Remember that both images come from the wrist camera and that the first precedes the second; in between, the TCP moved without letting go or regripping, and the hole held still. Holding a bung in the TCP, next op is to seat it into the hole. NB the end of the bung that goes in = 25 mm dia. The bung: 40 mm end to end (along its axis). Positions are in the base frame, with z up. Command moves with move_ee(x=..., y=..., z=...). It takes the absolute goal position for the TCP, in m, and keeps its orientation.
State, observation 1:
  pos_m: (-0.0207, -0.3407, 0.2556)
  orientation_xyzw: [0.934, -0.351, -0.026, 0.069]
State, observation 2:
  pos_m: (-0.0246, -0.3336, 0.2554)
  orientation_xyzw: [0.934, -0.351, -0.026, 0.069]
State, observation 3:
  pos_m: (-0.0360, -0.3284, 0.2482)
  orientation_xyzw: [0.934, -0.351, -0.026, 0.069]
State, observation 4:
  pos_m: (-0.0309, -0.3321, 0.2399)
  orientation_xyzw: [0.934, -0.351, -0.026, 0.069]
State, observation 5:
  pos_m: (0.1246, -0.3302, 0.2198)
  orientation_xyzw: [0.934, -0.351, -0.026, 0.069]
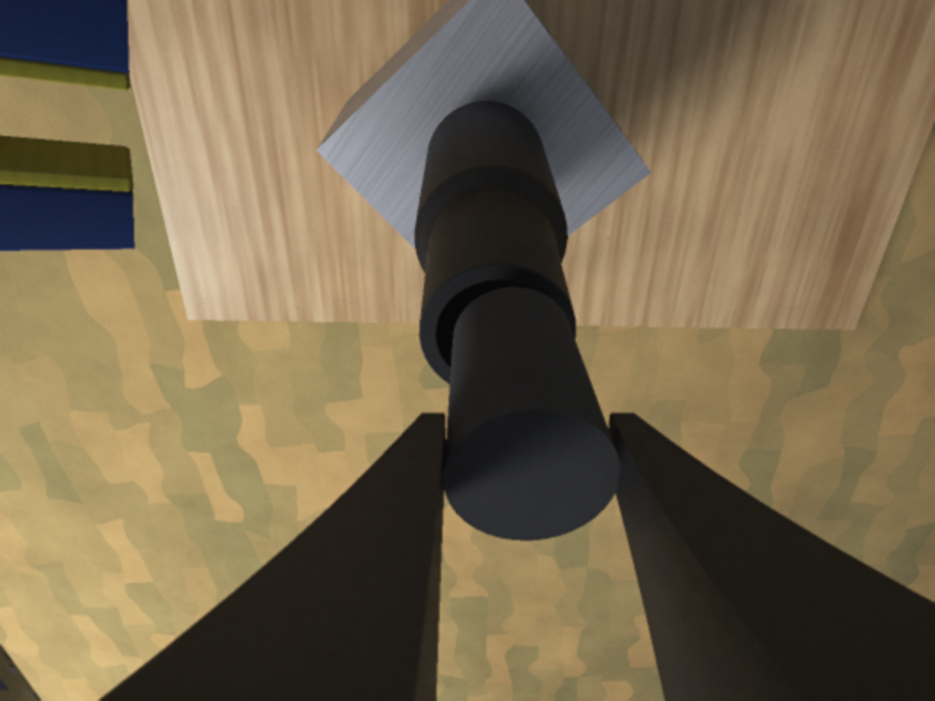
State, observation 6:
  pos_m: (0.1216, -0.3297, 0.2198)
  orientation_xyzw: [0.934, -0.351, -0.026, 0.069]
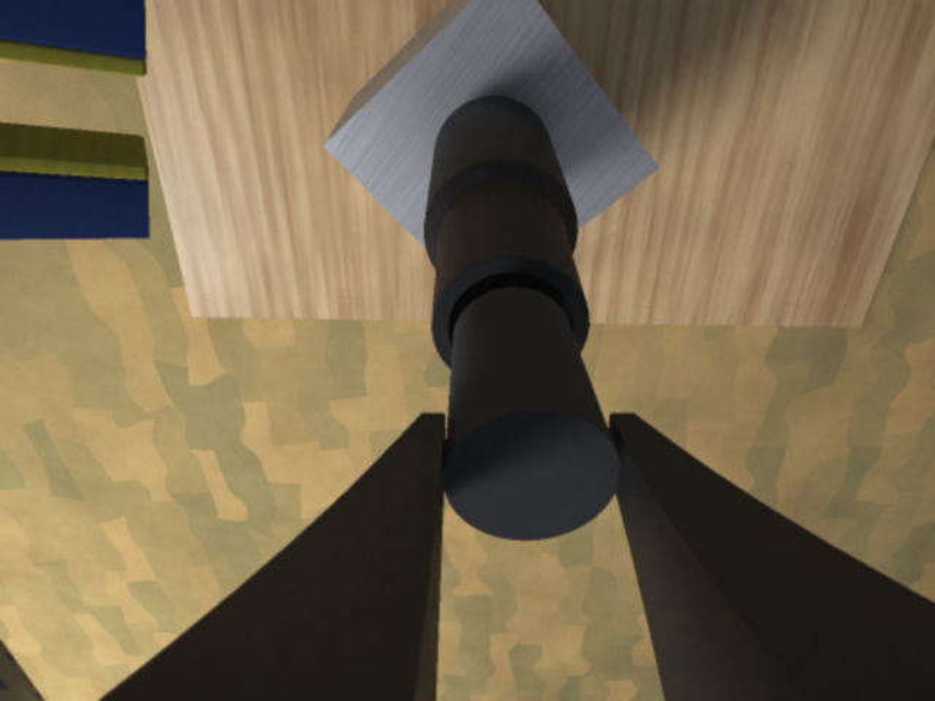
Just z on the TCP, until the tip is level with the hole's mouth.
move_ee(x=0.1216, y=-0.3297, z=0.2153)
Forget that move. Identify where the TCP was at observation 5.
(0.1246, -0.3302, 0.2198)
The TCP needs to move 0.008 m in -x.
move_ee(x=0.1136, y=-0.3297, z=0.2198)
